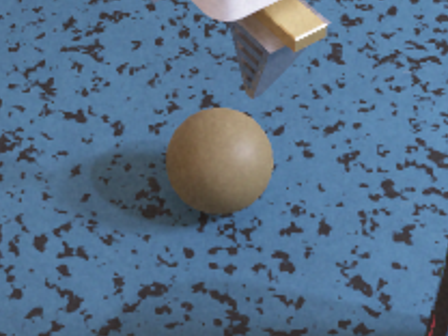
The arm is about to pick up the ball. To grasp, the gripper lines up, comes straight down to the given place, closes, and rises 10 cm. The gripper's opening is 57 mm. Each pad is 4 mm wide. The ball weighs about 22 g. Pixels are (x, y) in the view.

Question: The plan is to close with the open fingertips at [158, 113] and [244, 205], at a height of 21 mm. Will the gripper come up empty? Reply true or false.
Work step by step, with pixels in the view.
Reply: Way in: clear.
The fingers overlap it by 19 mm from their tips.
Width at the pads: 39 mm
Once gripped, the pads press on it about 10° from head-on.
Weight: about 22 g
Center of mass: [219, 161], 6 mm horizontally from the middle of where it's gripped
The pads can hold that.
Answer: false
